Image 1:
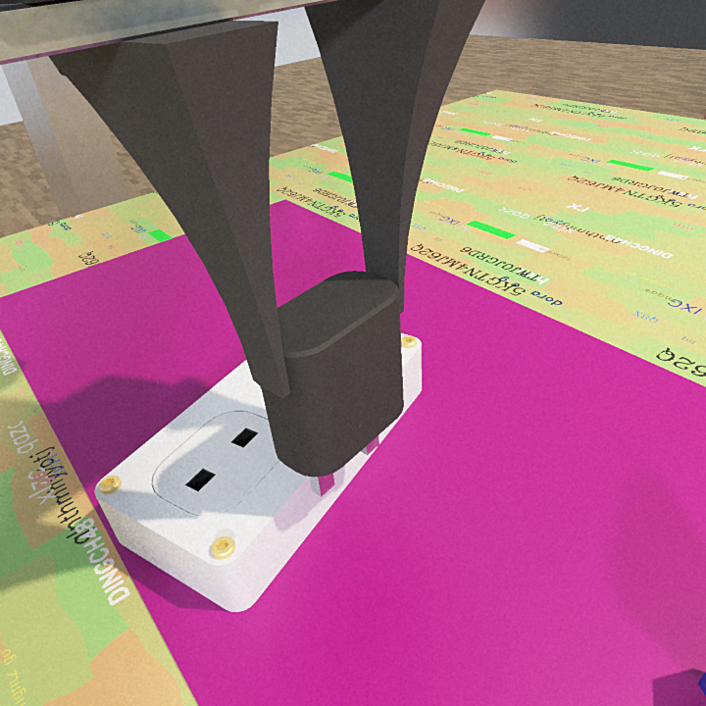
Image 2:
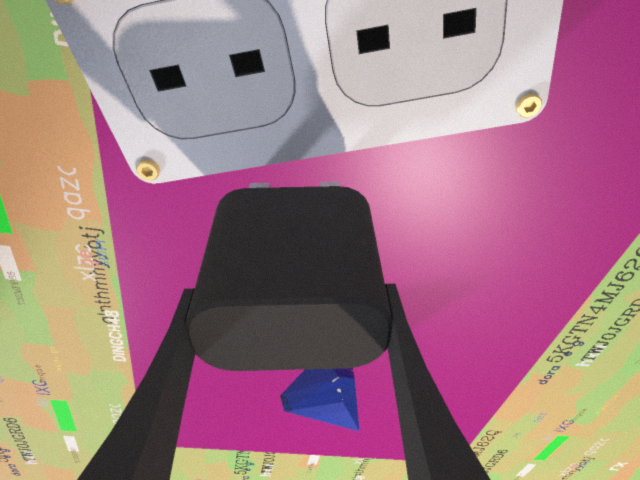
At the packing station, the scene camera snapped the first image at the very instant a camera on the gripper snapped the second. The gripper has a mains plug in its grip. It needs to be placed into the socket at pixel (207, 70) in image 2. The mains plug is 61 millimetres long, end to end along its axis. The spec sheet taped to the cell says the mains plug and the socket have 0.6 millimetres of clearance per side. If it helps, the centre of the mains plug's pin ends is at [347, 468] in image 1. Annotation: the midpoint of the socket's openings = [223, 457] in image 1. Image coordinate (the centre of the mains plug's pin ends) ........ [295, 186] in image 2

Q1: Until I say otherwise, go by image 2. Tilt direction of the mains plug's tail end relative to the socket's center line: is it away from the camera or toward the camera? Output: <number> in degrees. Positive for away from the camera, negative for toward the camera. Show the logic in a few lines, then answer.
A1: If it were straight, the mains plug would be seen about 32° from end-on
It's seen about 32° from end-on
Its tail end leans 32 - 32 = 0°
Final answer: 0

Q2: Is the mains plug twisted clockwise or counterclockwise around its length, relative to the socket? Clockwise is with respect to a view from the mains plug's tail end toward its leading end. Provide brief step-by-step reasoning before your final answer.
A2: Across its leading end, its midline runs from [250, 187] to [339, 185]
Matched to the socket, that would run from [252, 193] to [338, 179]
So it's rolled about 9° clockwise
Final answer: clockwise

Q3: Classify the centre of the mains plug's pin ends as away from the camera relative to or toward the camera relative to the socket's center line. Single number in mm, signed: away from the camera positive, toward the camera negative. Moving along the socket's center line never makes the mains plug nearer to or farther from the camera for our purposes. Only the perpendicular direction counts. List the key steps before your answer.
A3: Image 2: leading end at [295, 186], socket at [207, 70]
Image 1: leading end at [347, 468], socket at [223, 457]
Let g be the gap along the axis, d the offset away from image 2's camera, and s the offset to the right in image 2
s ≈ 31.1 mm
In image 2 it looks 16.7 mm out along the axis: 0.37 g + 0.88 d - 0.3 s = 16.7
In image 1 it looks -15.7 mm out along the axis: 0.73 g - 0.67 d + 0.13 s = -15.7
Solving: g = 0.1 mm, d = 29.5 mm
Final answer: +29.5

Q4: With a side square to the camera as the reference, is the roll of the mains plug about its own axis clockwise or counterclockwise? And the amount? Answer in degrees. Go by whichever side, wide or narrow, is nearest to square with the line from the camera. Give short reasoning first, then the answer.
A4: Across its leading end, its midline runs from [250, 187] to [339, 185]
Square to the camera, that would run from [250, 185] to [339, 188]
So it's rolled about 4° counterclockwise
Final answer: counterclockwise, 4°

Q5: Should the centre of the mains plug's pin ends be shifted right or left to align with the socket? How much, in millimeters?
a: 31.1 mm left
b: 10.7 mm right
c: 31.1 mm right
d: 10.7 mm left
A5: a

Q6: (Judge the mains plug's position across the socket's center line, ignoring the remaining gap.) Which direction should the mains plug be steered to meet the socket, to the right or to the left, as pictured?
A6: It should be steered to the left.
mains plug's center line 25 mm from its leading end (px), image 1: [339, 409]
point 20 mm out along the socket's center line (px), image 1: [210, 413]
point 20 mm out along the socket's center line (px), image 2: [192, 99]
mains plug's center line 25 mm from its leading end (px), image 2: [293, 235]
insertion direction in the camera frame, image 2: [-0.03, -0.63, 0.77]
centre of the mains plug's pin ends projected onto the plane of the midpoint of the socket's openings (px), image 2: [295, 186]
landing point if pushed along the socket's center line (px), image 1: [347, 468]
